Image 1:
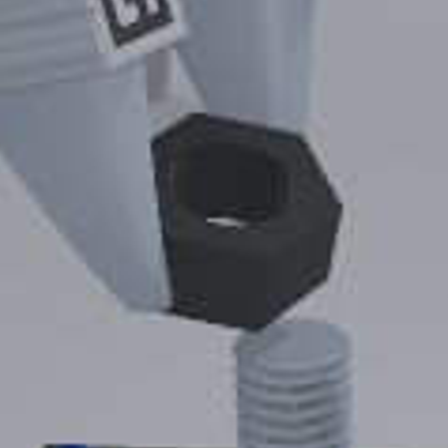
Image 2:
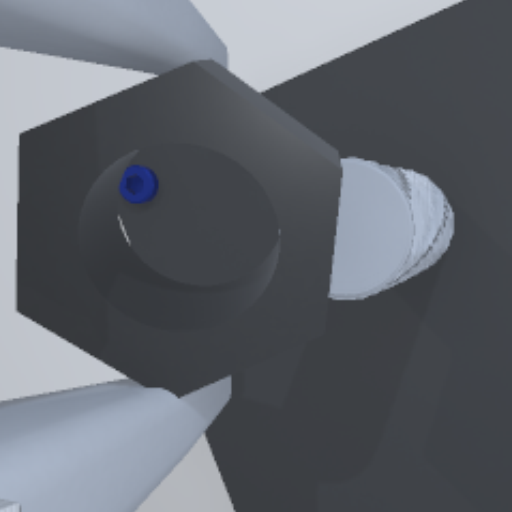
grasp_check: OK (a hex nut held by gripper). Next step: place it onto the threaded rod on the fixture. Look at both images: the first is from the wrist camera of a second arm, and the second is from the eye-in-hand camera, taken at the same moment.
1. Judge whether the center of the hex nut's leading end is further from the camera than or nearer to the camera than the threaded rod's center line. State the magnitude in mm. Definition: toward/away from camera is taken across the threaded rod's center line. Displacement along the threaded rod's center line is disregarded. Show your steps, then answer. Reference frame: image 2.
Image 2: leading end at [202, 208], threaded rod at [344, 229]
Image 1: leading end at [219, 258], threaded rod at [292, 341]
Let g be the gap along the axis, d the offset away from image 2's camera, and s the offset downward in image 2
s ≈ -2.9 mm
In image 2 it looks 13.9 mm out along the axis: 0.27 g + 0.96 d + 0.06 s = 13.9
In image 1 it looks 11.4 mm out along the axis: 0.9 g + 0.21 d - 0.38 s = 11.4
Solving: g = 8.6 mm, d = 12.2 mm
So: 12.2 mm further
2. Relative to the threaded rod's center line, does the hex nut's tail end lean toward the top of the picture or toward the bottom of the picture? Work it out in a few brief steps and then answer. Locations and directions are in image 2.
Leading end at [202, 208]
10 mm back along its center line: [187, 230]
If it were straight, that would be at [151, 208]
The difference has a component of 23.6 px toward the bottom of the picture
At about 11.32 px/mm, that's 23.6 / 11.32 = 2.1 mm
Its tail end leans asin(2.1 / 10) = 12° that way, so its leading end points toward the top of the picture
So: Down
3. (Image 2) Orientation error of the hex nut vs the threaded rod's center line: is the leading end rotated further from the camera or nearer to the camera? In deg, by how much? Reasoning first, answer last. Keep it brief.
Leading end at [202, 208]
10 mm back along its center line: [187, 230]
If it were straight, that would be at [151, 208]
The difference has a component of 31.2 px nearer to the camera
At about 10.54 px/mm, that's 31.2 / 10.54 = 3.0 mm
Its tail end leans asin(3.0 / 10) = 17° that way, so its leading end points further from the camera
So: 17° further
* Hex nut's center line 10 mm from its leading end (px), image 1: [228, 203]
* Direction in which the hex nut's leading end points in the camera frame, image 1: [-0.20, 0.73, 0.66]
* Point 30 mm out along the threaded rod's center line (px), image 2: [229, 241]
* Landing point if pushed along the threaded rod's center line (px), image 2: [237, 208]
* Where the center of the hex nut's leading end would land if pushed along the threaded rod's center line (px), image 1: [222, 316]
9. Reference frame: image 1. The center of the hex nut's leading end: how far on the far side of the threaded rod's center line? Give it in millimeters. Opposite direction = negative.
8.5
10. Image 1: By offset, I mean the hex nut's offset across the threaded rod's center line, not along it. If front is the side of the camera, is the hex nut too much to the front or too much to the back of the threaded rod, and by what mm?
Too much to the back, 8.5 mm.
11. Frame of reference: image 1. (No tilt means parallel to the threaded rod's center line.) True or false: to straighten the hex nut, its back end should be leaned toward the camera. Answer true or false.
false
